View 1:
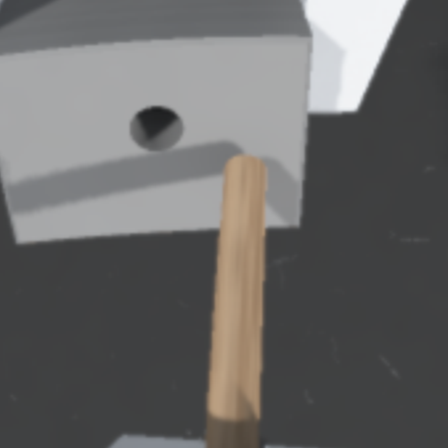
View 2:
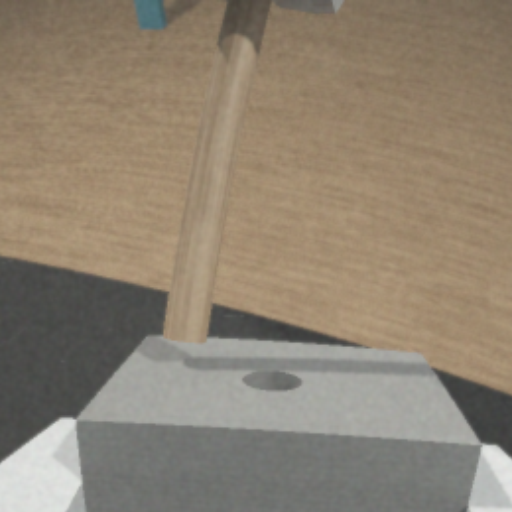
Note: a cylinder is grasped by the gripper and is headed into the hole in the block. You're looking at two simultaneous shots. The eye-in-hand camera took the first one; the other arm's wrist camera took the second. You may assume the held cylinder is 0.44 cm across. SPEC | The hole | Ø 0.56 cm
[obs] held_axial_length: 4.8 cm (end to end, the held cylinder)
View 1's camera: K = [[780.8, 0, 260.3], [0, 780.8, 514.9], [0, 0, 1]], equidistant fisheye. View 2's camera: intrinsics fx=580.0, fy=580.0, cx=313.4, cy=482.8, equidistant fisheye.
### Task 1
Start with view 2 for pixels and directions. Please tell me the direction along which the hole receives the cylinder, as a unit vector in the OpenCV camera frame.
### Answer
[-0.08, 0.87, 0.49]
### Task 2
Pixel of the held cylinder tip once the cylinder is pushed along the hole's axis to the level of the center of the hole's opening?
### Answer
[184, 362]
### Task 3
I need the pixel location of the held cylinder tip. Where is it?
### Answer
[184, 339]
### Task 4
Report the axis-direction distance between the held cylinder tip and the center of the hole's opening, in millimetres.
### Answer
2 mm
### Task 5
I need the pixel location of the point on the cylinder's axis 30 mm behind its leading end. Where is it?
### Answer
[237, 53]
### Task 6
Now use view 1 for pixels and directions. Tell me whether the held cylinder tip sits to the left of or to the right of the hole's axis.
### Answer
right
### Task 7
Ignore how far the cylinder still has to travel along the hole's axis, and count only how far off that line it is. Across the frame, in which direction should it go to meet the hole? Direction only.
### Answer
left
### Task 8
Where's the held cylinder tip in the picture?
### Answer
[245, 169]
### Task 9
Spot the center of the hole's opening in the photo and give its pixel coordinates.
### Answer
[156, 129]
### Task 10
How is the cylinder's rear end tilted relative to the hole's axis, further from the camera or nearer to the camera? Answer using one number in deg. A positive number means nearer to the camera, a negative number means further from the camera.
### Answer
-10
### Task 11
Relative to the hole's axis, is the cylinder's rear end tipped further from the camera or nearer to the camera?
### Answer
further
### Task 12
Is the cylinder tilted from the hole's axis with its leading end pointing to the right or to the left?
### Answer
right
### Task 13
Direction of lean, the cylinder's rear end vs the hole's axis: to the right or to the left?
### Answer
left
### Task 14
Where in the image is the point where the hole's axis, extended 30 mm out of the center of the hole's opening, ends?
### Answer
[150, 329]
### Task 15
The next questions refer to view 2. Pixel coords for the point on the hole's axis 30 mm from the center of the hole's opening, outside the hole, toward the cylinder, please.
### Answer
[297, 52]
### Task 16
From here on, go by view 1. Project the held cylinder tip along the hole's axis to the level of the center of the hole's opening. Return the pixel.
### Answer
[244, 157]
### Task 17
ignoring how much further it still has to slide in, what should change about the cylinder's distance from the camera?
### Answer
make it closer
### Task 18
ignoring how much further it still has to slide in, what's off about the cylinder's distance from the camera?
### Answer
it's too far
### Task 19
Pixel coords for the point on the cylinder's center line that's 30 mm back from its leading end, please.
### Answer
[233, 419]
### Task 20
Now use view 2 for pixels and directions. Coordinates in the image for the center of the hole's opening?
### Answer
[272, 380]
